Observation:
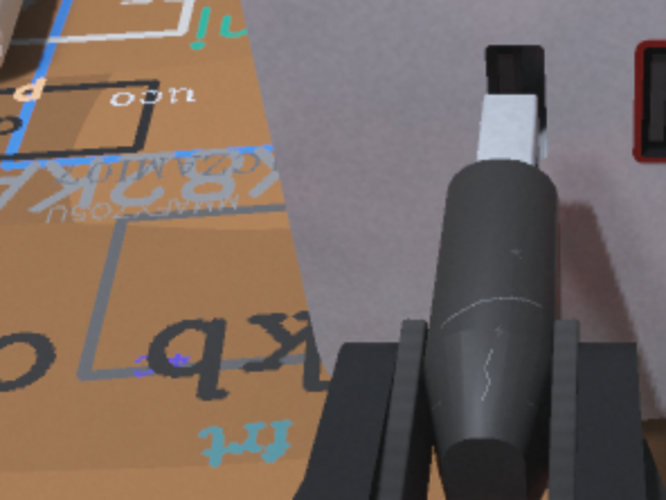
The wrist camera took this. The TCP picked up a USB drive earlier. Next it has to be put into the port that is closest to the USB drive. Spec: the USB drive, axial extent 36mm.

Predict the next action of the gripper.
It's lined up and straight, so push it straight in.

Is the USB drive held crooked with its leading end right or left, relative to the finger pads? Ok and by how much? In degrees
0°

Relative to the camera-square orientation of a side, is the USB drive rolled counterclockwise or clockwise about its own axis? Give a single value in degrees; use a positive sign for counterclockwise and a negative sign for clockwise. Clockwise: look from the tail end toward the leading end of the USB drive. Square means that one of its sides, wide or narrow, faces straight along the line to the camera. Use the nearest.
6
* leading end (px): (513, 149)
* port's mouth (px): (517, 104)
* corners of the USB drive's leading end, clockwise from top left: (483, 92), (537, 92), (541, 202), (491, 202)
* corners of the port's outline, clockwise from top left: (484, 44), (544, 44), (547, 159), (492, 159)
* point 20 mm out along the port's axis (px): (505, 255)
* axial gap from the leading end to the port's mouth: 6.6 mm
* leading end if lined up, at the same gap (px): (513, 149)
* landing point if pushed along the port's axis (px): (517, 104)
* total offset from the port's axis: 0.0 mm
